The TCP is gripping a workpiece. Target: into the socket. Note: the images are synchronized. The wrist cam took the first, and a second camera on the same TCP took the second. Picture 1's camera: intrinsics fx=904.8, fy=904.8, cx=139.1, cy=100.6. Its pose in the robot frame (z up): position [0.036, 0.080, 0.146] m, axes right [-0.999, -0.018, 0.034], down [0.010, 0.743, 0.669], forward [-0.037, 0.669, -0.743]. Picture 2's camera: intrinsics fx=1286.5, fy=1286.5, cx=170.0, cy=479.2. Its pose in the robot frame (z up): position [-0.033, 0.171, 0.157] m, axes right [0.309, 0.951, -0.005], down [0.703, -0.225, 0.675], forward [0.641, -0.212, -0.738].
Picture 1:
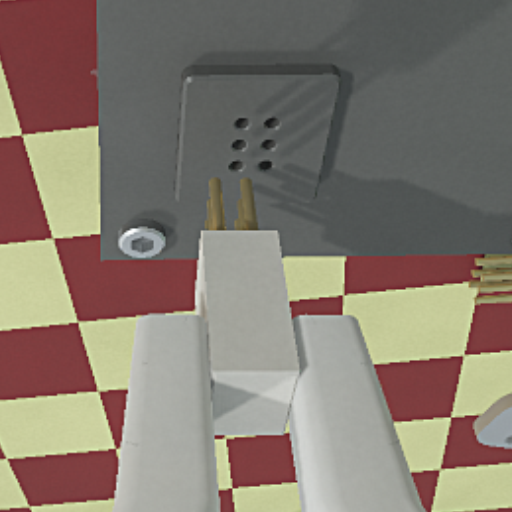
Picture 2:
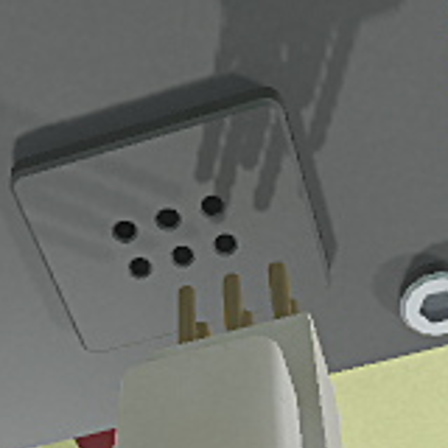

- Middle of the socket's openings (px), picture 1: (254, 145)
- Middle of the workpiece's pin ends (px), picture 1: (227, 202)
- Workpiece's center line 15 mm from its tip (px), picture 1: (239, 310)
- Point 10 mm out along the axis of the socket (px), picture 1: (266, 210)
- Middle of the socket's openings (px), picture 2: (175, 238)
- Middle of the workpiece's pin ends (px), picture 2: (238, 299)
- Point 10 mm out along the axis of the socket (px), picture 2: (174, 312)
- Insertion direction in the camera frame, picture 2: [0.00, -0.67, 0.74]
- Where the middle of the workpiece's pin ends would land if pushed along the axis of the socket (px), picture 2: (235, 260)
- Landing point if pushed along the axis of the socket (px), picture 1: (223, 169)
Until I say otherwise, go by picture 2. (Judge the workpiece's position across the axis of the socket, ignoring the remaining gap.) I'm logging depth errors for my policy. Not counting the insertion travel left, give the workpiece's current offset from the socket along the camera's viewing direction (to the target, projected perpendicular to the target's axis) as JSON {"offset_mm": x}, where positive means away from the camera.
{"offset_mm": 2.2}
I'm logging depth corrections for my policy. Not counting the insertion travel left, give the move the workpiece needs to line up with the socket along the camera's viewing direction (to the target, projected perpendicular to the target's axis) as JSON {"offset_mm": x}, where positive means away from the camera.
{"offset_mm": -2.2}
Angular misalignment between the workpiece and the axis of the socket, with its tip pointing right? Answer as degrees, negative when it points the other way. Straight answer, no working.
0
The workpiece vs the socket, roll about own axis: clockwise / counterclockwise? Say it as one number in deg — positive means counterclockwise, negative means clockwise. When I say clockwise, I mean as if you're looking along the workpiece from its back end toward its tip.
0
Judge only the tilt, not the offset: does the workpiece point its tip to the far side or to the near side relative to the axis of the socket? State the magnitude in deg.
1° to the near side
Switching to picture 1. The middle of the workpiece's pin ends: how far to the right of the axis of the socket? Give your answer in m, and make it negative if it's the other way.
-0.0041
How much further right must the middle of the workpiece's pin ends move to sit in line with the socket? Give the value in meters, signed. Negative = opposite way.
0.0041
